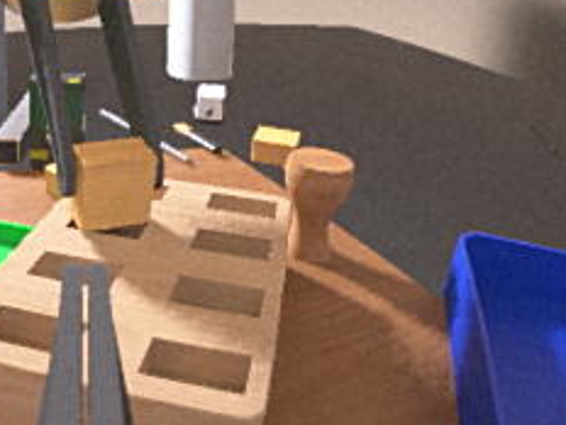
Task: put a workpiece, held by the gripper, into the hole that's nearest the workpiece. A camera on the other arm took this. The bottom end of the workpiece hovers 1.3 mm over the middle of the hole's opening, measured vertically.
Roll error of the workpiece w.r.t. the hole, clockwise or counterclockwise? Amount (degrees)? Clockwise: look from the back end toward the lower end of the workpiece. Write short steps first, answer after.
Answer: Across its lower end, its midline runs from (76, 222) to (139, 213)
Matched to the hole, that would run from (77, 210) to (141, 225)
So it's rolled about 38° counterclockwise
Final answer: 38 degrees counterclockwise
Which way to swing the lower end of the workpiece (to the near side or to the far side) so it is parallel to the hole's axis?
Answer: near side
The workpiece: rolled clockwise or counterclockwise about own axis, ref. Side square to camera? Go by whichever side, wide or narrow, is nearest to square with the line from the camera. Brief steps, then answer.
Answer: Across its lower end, its midline runs from (76, 222) to (139, 213)
Square to the camera, that would run from (75, 214) to (142, 220)
So it's rolled about 22° counterclockwise
Final answer: counterclockwise
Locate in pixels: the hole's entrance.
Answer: (107, 223)
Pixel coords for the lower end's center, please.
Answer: (108, 217)
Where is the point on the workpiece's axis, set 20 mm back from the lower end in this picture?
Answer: (111, 179)
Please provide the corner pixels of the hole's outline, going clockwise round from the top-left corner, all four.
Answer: (79, 209), (149, 220), (138, 239), (64, 227)
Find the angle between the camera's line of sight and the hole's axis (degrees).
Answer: 63
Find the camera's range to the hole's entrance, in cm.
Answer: 27.6 cm
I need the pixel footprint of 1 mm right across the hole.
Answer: 2.2
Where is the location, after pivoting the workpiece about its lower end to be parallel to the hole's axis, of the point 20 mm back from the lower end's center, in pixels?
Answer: (109, 176)
